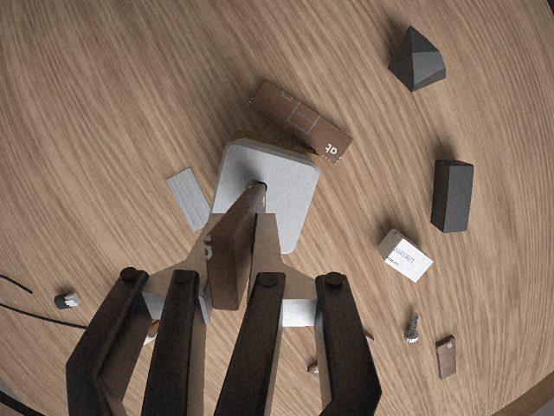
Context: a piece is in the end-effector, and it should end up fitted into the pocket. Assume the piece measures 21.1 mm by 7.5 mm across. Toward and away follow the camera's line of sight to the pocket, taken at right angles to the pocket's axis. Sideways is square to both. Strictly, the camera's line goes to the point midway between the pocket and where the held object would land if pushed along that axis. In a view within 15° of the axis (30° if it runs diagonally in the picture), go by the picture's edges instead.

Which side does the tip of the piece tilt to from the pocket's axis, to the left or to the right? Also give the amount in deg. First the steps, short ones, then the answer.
Tip at (258, 205)
50 mm back along its center line: (236, 247)
If it were straight, that would be at (242, 252)
The difference has a component of 7.5 px to the left
At about 3.3 px/mm, that's 7.5 / 3.3 = 2.3 mm
Its rear end leans asin(2.3 / 50) = 3° that way, so its tip points to the right
So: 3° right
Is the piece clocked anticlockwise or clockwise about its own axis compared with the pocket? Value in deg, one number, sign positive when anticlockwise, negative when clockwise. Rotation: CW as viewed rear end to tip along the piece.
16
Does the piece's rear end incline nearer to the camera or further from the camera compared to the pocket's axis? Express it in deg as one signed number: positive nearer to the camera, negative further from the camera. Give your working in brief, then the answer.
If it were straight, the piece would be seen about 17° from end-on
It's seen about 17° from end-on
Its rear end leans 17 - 17 = 0°
So: 0
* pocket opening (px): (252, 203)
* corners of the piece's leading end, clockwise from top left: (251, 185), (263, 185), (264, 225), (252, 224)
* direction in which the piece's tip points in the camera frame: [0.07, -0.26, 0.96]
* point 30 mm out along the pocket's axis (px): (242, 226)
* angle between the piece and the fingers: 12°
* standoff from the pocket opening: 2.2 mm
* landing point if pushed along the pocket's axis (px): (258, 204)
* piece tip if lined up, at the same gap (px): (251, 205)
